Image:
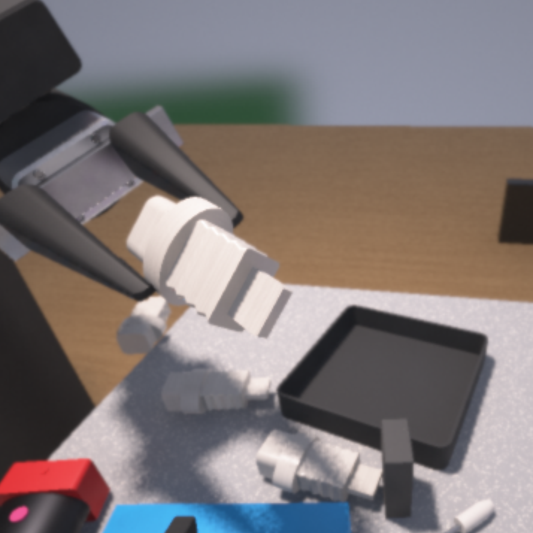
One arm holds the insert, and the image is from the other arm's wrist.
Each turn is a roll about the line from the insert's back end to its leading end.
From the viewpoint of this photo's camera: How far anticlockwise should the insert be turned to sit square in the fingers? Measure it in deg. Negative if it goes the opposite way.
-27
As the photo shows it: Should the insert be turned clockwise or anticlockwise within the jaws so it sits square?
clockwise
